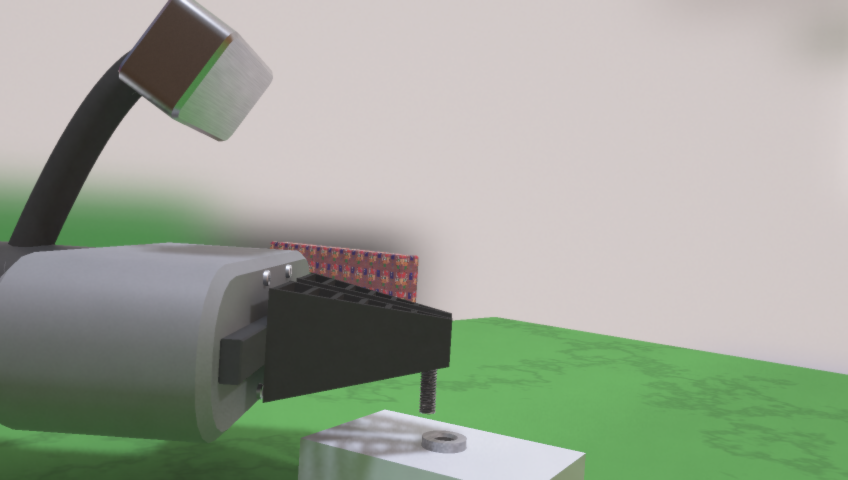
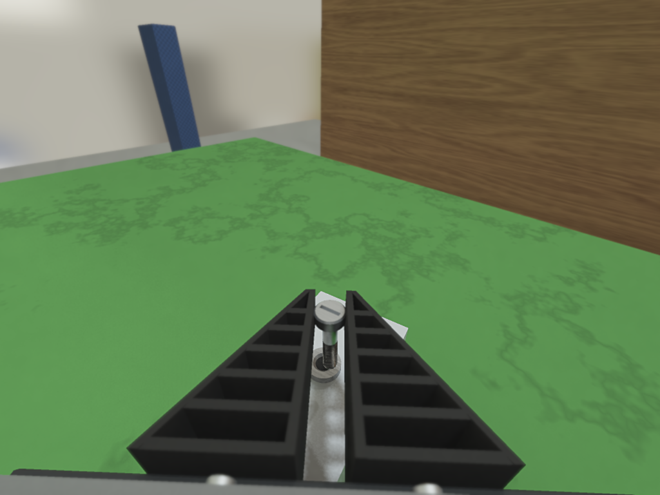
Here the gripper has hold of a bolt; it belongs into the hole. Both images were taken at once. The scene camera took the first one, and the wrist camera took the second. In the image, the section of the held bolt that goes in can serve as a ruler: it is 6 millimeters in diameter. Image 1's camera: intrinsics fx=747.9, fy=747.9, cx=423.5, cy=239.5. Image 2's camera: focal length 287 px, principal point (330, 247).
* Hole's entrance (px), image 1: (444, 436)
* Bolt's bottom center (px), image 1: (427, 412)
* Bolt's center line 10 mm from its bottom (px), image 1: (428, 383)
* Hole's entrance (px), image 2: (323, 362)
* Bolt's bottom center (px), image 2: (330, 363)
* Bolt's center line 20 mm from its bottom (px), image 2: (330, 330)
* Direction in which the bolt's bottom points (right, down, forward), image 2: [0.00, 0.82, 0.57]
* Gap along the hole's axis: 9 mm
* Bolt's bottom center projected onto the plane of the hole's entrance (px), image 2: (329, 375)
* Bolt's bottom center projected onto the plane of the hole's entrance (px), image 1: (425, 437)
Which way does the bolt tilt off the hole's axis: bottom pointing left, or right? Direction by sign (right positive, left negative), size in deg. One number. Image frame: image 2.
2
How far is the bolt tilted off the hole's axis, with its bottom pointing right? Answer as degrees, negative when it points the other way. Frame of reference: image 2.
2
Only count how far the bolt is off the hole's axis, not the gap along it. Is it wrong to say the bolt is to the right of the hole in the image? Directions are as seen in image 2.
No
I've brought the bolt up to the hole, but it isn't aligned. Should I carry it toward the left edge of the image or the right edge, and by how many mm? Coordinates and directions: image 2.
The left edge, 3 mm
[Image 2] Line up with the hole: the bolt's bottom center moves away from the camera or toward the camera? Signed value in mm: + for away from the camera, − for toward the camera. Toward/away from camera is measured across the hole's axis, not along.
7
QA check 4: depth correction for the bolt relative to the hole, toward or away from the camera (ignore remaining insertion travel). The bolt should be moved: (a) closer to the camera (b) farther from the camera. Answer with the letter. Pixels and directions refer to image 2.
b
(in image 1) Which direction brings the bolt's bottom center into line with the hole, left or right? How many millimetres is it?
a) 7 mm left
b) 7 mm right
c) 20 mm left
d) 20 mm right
b
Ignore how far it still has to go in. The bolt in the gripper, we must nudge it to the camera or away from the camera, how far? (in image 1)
Away from the camera, 3 mm.
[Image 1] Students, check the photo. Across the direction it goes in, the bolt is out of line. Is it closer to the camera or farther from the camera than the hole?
Closer
